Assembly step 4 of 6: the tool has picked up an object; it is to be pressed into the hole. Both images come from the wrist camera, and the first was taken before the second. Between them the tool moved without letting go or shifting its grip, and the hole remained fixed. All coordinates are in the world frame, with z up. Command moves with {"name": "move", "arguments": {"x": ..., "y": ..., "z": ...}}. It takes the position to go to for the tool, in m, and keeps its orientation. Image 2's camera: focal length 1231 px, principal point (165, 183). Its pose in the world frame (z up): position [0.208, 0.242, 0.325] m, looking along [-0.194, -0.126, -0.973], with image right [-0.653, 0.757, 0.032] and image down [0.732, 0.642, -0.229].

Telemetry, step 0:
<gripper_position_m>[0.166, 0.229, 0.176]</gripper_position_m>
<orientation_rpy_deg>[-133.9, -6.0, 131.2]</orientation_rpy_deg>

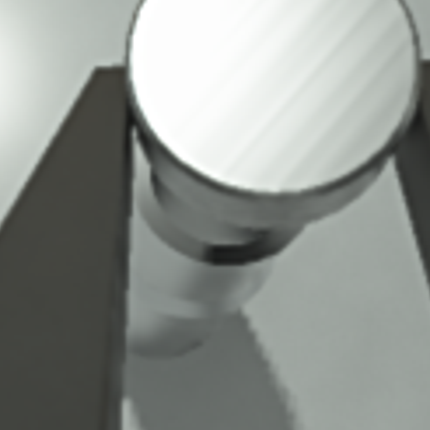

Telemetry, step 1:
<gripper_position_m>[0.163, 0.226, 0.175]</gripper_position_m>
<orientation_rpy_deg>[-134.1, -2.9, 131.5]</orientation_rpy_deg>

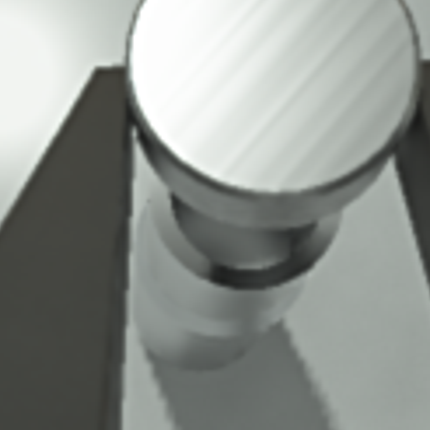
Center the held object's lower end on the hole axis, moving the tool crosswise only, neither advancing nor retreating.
{"name": "move", "arguments": {"x": 0.162, "y": 0.227, "z": 0.175}}
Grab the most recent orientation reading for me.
[-134.1, -2.9, 131.5]
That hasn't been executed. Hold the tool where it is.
{"name": "move", "arguments": {"x": 0.163, "y": 0.226, "z": 0.175}}
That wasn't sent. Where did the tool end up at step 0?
[0.166, 0.229, 0.176]
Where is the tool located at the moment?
[0.163, 0.226, 0.175]
